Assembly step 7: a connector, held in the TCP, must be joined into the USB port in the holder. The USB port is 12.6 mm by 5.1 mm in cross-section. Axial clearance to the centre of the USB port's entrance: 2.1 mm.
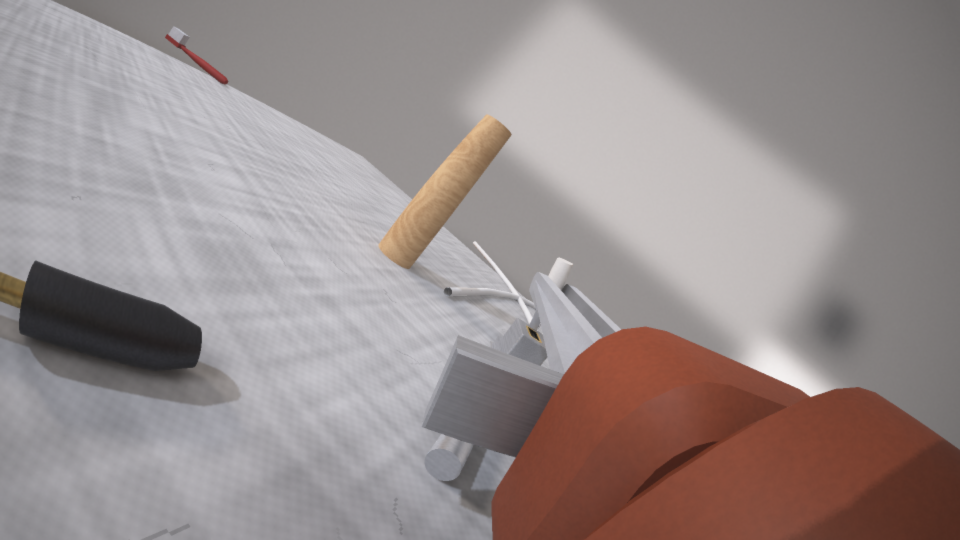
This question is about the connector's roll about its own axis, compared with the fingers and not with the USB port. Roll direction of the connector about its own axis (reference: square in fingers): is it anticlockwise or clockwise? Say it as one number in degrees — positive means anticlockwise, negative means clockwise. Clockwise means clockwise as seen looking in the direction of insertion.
-20
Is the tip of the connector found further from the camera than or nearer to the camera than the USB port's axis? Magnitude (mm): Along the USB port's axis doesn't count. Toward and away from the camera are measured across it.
Unclear from this view: somewhere between 2.0 mm further and 12.0 mm further. I'd look again from closer, or from another side.
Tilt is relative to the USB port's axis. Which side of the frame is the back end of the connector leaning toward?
Left
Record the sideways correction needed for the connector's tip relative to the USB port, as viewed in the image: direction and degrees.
Left, 11°
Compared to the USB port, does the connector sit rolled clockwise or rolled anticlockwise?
Clockwise
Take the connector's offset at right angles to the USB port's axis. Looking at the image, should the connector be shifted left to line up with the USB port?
No
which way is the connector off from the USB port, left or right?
left
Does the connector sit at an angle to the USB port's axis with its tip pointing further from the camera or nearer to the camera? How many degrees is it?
Further, 5 degrees
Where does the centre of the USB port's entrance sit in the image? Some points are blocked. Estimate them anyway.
(533, 334)
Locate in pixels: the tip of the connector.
(534, 326)
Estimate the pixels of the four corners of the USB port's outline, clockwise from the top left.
(527, 326), (535, 332), (539, 341), (531, 336)
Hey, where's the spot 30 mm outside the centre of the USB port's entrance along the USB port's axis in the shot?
(572, 282)
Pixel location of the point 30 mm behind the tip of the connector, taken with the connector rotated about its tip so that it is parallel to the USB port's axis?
(572, 276)
